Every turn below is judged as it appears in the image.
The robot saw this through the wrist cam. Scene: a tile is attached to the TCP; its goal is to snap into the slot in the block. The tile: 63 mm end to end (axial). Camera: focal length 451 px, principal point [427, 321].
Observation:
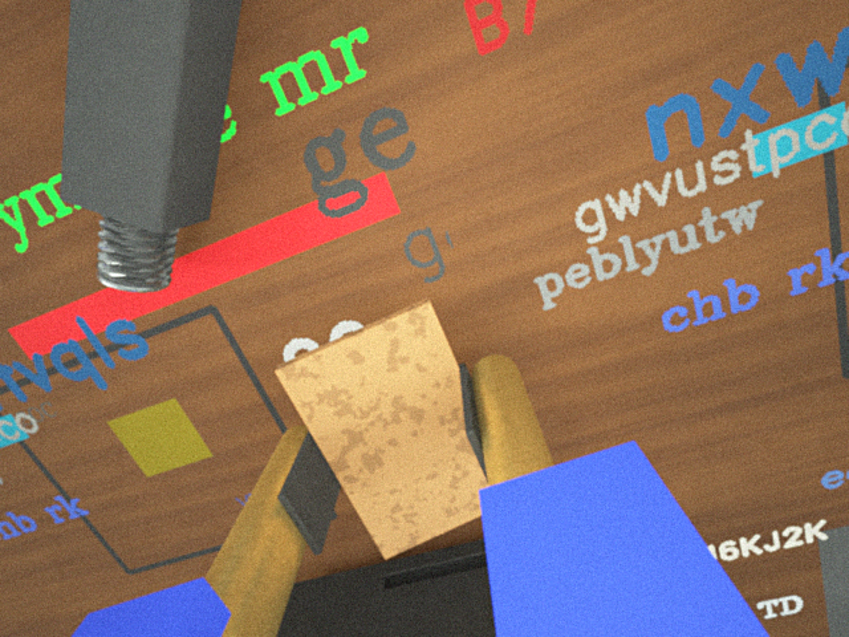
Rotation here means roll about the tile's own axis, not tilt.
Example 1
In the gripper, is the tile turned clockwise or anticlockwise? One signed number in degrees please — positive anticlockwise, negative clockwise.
+10
